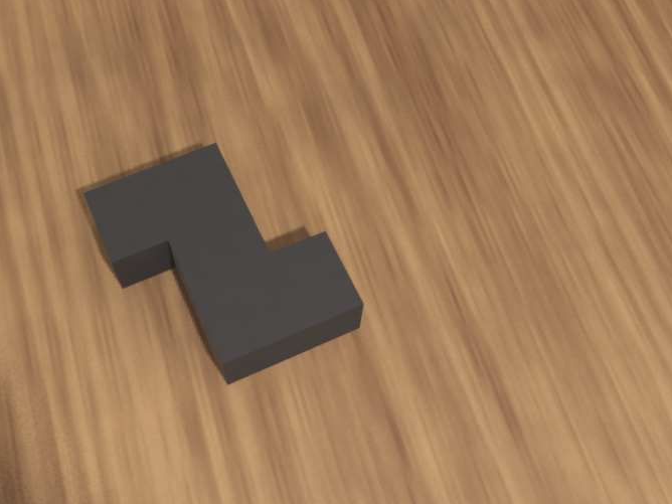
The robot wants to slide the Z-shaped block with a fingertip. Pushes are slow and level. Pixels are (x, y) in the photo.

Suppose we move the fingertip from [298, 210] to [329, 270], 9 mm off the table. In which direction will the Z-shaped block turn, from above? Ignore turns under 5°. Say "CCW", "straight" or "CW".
CW
